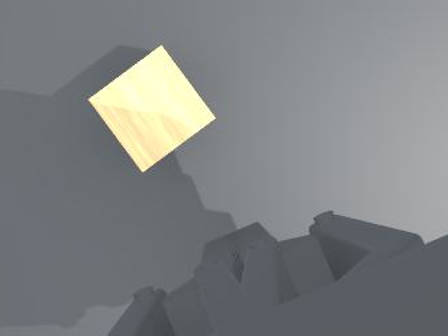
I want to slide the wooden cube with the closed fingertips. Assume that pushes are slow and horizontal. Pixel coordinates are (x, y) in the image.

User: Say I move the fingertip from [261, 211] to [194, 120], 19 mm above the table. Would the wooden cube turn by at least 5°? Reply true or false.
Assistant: true
